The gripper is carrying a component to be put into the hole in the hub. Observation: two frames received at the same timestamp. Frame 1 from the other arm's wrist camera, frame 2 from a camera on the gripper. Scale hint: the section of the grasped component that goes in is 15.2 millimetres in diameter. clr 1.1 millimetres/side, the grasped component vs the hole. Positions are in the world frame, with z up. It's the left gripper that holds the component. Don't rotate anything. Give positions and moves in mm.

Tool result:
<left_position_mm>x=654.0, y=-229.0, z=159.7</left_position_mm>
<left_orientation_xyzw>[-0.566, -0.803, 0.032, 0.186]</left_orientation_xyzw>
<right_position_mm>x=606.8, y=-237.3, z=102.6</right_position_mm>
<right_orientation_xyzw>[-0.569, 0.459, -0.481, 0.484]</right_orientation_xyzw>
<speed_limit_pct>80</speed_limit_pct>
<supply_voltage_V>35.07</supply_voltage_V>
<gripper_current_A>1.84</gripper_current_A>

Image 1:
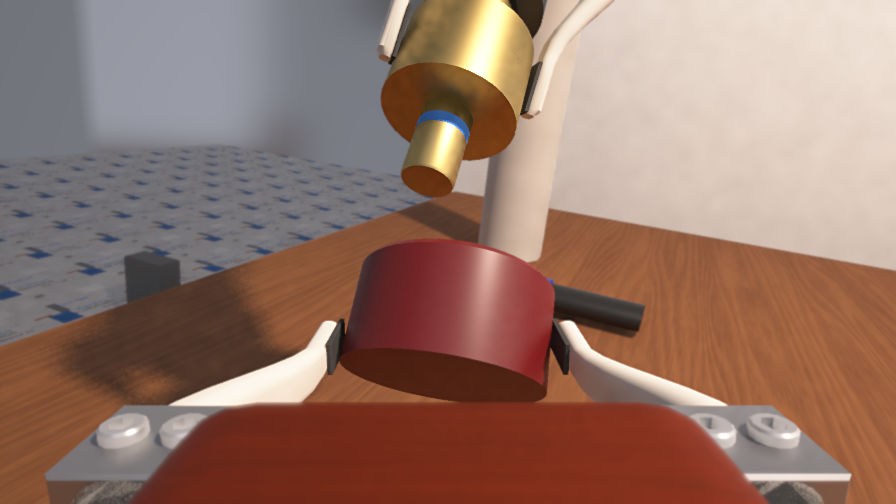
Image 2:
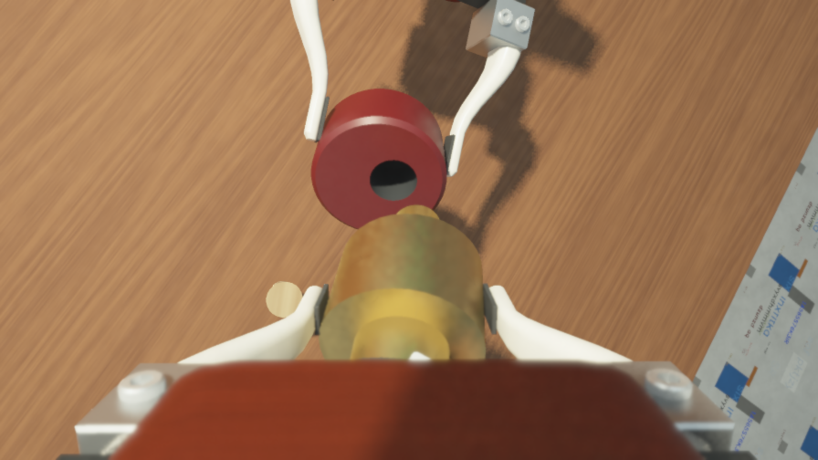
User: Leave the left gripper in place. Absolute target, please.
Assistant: x=654.0, y=-229.0, z=159.7
